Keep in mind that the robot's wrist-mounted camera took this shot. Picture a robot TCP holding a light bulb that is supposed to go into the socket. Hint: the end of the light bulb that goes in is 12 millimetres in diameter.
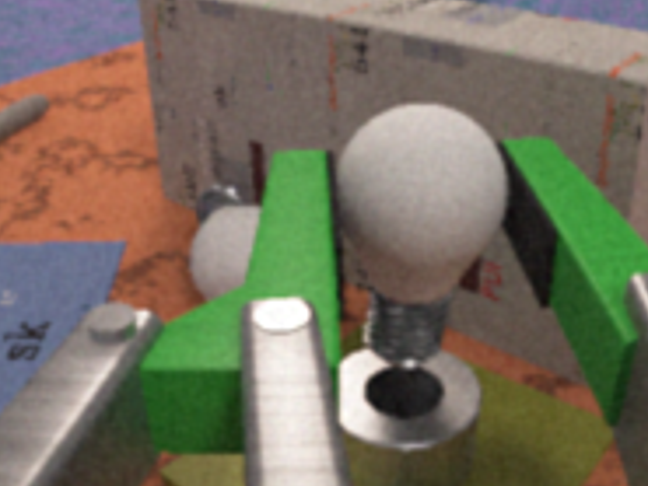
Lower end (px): (403, 343)
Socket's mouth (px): (403, 390)
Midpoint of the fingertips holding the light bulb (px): (414, 178)
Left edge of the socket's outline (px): (362, 389)
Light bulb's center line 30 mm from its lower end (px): (423, 166)
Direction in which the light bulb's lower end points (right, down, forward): [0.02, 0.93, 0.36]
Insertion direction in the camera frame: [0.08, 0.93, 0.36]
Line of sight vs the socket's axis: 48°
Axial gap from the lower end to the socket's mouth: 7.2 mm
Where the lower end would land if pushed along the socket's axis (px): (402, 379)

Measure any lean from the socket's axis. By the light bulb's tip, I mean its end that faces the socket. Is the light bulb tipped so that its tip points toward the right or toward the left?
Its tip points toward the left.

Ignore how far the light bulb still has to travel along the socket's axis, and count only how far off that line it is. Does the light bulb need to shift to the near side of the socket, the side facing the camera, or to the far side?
near

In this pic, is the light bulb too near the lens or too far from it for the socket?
Too far
